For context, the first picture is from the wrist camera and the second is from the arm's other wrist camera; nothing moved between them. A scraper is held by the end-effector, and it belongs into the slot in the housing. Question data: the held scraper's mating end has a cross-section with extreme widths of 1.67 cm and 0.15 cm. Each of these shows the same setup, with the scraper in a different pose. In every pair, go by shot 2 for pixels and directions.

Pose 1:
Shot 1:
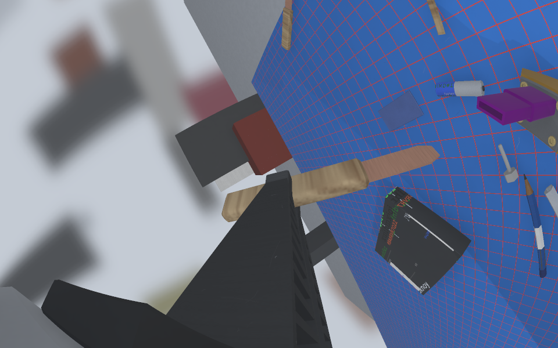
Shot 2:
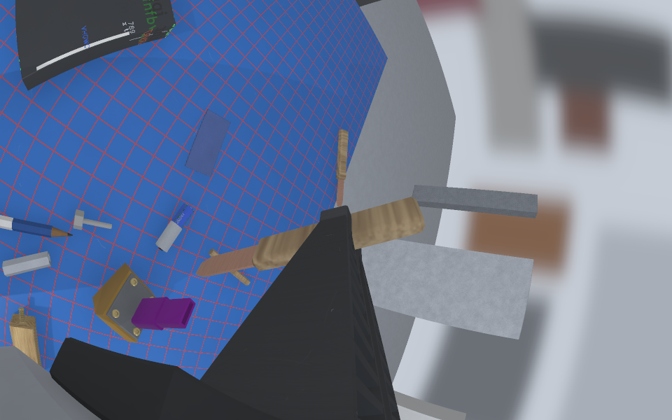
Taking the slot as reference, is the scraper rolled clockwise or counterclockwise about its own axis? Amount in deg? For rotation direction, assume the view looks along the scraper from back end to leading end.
2° clockwise

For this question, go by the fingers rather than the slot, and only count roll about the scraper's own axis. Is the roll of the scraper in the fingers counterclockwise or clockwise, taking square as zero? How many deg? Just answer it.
2° clockwise

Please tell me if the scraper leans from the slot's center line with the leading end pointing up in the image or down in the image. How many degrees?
2° down
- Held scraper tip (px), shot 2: (198, 268)
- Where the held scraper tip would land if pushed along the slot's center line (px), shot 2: (171, 273)
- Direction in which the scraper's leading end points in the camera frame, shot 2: [-0.94, 0.27, 0.22]

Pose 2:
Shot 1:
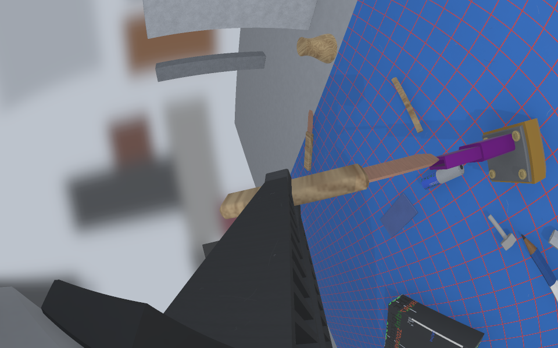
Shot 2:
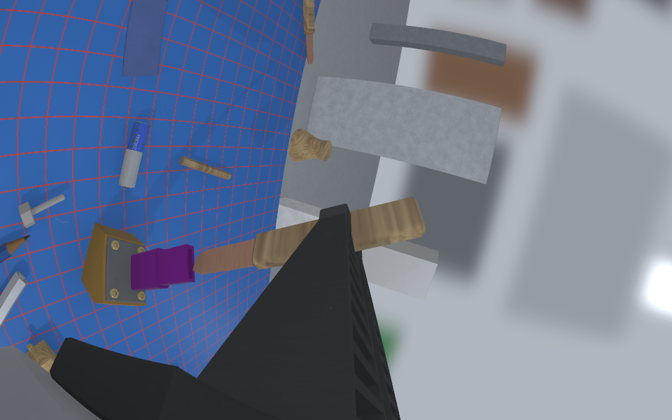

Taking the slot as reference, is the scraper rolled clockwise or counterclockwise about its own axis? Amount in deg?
24° clockwise

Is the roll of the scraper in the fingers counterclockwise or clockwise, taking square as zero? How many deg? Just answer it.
13° counterclockwise

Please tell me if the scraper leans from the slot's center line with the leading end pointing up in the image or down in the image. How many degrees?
0°
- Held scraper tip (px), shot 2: (194, 263)
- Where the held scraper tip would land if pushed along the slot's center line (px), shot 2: (194, 263)
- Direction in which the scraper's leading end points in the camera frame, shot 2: [-0.95, 0.23, 0.20]
